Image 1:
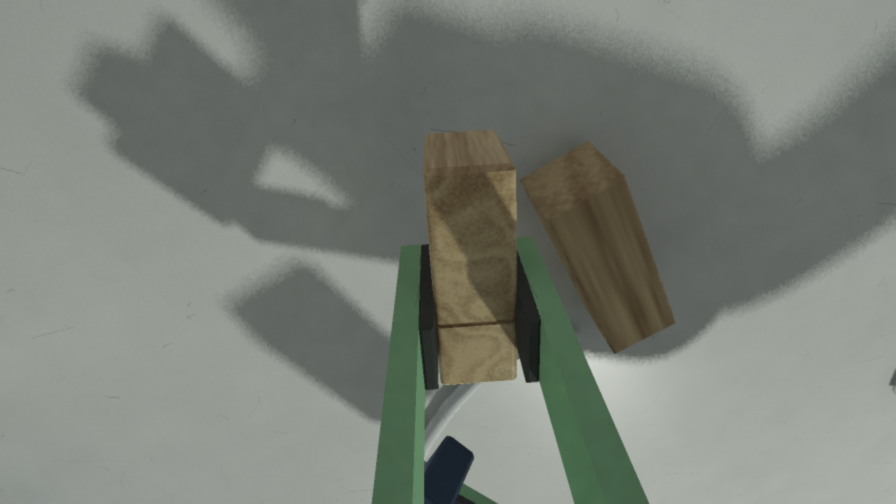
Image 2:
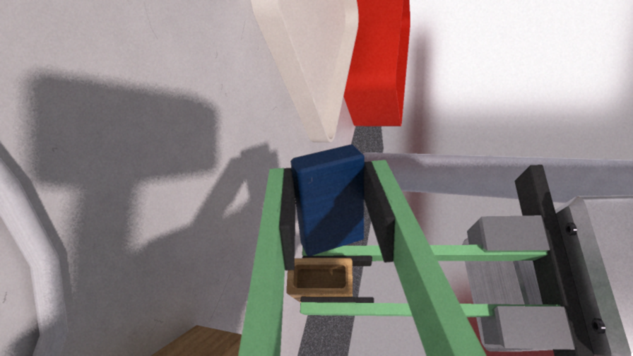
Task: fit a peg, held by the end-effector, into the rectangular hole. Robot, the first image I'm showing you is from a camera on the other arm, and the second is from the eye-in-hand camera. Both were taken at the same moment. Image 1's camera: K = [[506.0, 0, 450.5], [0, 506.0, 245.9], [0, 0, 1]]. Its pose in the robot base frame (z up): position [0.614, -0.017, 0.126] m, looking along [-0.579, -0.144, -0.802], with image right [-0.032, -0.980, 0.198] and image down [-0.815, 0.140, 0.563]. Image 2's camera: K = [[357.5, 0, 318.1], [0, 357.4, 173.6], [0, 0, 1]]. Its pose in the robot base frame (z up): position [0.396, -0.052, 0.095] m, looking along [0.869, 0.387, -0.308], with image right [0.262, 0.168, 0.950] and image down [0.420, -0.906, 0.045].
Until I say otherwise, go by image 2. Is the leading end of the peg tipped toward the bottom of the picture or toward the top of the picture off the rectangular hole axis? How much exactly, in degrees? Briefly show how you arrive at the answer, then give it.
Leading end at (332, 241)
30 mm back along its center line: (327, 164)
If it were straight, that would be at (326, 212)
The difference has a component of 55.3 px toward the top of the picture
At about 3.41 px/mm, that's 55.3 / 3.41 = 16.2 mm
Its back end leans asin(16.2 / 30) = 33° that way, so its leading end points toward the bottom of the picture
So: Down, 33°
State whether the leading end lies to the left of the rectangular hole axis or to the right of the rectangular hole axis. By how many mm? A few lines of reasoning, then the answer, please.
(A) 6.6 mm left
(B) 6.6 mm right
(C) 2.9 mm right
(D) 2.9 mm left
Leading end at (332, 241), rectangular hole at (319, 275)
Gap along the axis ≈ 28.3 mm
Pushed straight in, it lands at (335, 258)
Its miss has a component of 16.5 px to the right
Scale that way ≈ 2.49 px/mm
Offset = 16.5 / 2.49 = 6.6 mm
So: B
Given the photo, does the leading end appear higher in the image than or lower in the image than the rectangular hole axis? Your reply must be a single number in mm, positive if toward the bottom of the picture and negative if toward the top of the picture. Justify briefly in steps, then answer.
Leading end at (332, 241), rectangular hole at (319, 275)
Gap along the axis ≈ 28.3 mm
Pushed straight in, it lands at (335, 258)
Its miss has a component of 17.3 px toward the top of the picture
Scale that way ≈ 2.54 px/mm
Offset = 17.3 / 2.54 = 6.8 mm
So: -6.8
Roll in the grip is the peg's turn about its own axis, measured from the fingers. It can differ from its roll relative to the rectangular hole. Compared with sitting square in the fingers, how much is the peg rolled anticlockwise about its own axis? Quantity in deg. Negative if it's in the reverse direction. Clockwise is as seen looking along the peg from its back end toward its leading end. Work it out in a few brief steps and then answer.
Across its leading end, its midline runs from (305, 249) to (357, 233)
Square in the fingers, that would run from (304, 243) to (360, 238)
So it's rolled about 17° anticlockwise
So: 17
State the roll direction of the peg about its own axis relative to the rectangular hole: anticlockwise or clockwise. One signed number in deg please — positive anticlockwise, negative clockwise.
24
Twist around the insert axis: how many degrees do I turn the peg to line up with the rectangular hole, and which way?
24°, clockwise
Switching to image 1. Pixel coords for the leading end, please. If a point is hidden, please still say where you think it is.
(449, 468)
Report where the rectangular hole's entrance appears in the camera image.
(473, 342)
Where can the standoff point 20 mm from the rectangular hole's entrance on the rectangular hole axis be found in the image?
(477, 415)
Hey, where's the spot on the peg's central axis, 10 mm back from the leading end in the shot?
(427, 496)
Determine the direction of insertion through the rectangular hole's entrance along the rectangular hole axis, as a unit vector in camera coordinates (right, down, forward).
[-0.06, -0.90, -0.42]
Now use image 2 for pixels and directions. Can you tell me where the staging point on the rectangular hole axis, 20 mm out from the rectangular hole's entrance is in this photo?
(314, 266)
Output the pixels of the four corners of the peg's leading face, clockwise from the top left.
(302, 242), (353, 227), (362, 239), (309, 256)
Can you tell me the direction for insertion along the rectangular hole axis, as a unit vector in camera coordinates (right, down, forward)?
[0.08, 0.41, 0.91]
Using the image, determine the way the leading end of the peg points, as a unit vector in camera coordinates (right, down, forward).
[0.07, 0.84, 0.54]
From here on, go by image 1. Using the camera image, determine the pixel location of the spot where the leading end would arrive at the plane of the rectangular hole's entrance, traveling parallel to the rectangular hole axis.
(441, 364)
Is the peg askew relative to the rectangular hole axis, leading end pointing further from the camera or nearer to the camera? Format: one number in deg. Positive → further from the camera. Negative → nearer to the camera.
0
